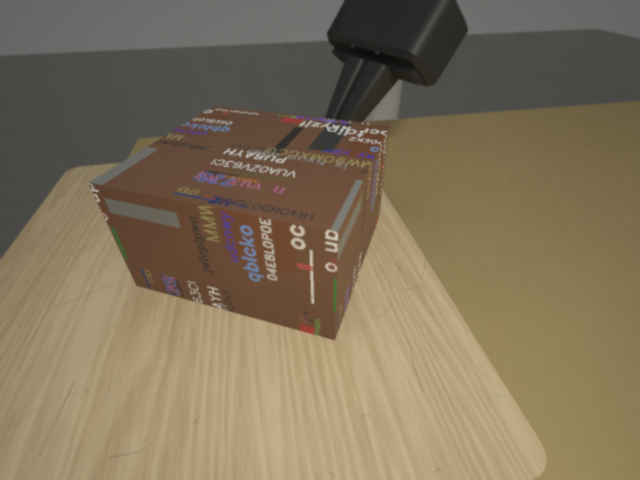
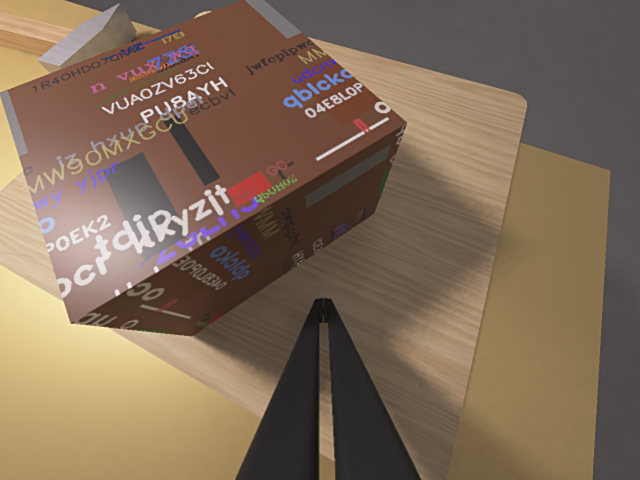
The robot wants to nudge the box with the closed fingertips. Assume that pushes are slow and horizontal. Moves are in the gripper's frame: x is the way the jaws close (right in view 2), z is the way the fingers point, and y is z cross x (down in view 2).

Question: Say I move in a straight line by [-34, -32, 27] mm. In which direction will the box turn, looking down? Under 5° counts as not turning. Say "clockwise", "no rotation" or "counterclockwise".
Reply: no rotation

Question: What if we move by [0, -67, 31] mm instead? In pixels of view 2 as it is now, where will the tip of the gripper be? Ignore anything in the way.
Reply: [320, 191]
